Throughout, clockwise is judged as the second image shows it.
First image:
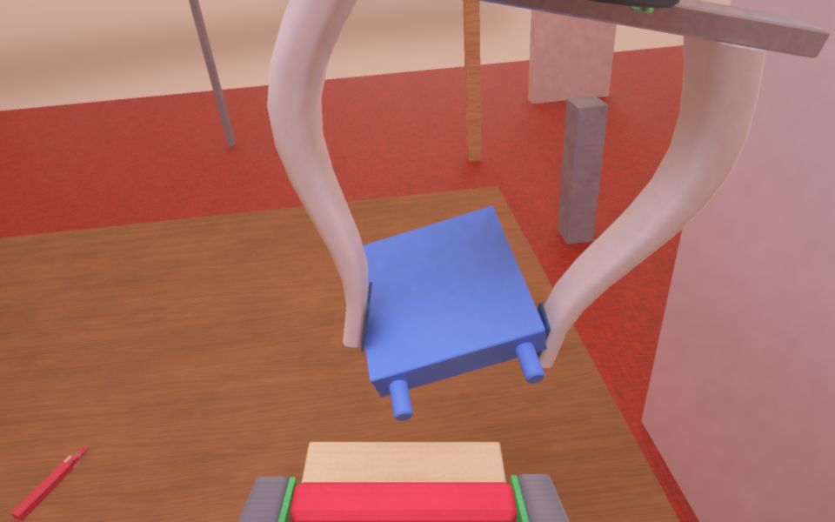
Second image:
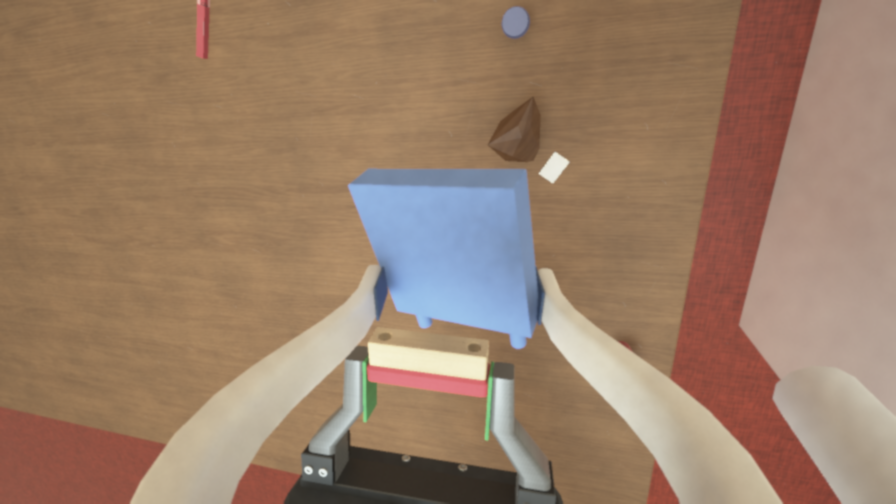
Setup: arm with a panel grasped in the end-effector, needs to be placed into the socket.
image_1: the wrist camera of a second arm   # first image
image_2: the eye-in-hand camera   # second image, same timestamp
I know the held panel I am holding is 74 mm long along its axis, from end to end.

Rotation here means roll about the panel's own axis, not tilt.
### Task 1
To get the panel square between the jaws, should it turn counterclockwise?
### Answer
Yes
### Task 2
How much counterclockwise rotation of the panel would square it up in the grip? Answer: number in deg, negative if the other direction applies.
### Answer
23
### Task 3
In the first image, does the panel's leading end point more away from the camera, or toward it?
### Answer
Toward
